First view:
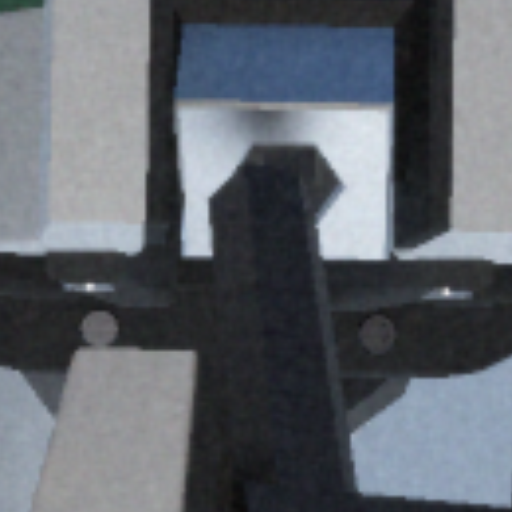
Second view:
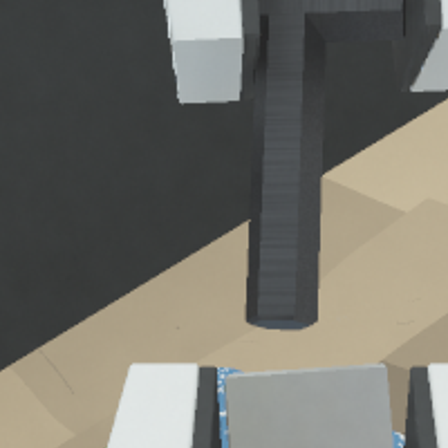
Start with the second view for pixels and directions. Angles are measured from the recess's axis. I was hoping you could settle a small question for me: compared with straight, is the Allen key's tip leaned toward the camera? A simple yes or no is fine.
Yes
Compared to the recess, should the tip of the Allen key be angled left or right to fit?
Right.
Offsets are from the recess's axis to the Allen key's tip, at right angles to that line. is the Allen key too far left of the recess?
yes
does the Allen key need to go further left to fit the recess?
no
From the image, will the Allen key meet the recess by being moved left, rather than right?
No
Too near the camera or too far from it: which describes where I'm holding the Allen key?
Too far from it.
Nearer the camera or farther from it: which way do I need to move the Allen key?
Nearer the camera.
